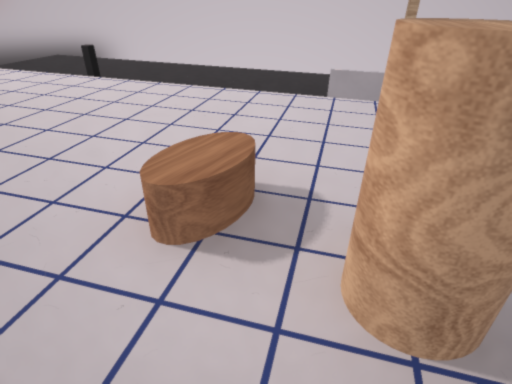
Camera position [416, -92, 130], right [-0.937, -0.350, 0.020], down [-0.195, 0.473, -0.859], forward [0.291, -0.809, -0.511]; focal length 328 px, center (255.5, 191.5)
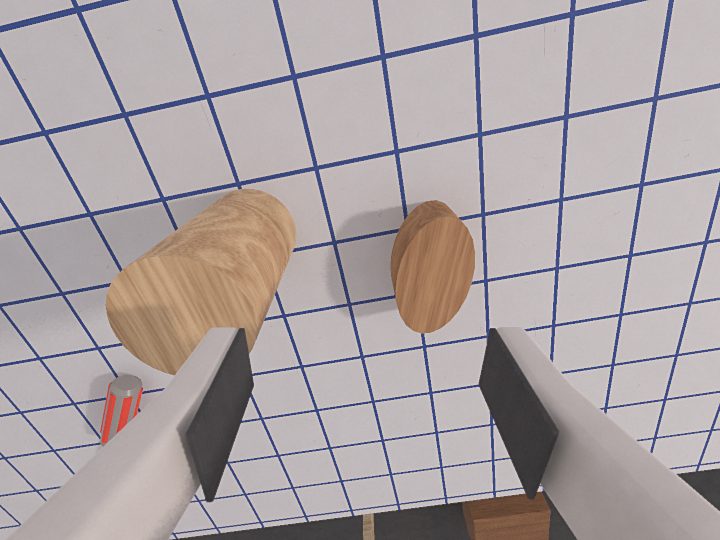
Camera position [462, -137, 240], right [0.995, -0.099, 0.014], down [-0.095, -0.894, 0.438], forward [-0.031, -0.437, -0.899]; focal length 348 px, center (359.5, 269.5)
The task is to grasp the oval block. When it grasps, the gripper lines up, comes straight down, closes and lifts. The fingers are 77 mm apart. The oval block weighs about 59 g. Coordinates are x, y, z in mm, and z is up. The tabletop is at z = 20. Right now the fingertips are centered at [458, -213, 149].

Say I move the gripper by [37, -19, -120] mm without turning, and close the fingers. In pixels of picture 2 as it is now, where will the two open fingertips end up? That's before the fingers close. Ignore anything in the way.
[361, 254] and [477, 254]

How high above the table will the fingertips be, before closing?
10 mm

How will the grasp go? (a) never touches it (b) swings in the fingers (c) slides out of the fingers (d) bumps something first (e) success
e
